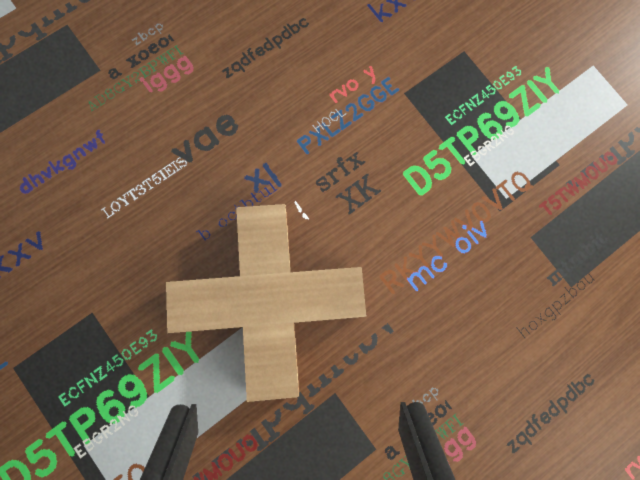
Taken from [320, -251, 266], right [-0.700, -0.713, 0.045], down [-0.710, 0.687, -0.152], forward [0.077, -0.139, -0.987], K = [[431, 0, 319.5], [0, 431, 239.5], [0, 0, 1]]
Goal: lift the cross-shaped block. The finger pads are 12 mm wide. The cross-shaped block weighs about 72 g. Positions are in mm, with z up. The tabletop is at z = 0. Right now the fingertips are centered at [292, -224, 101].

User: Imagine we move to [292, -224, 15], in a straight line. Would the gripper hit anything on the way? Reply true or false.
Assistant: false
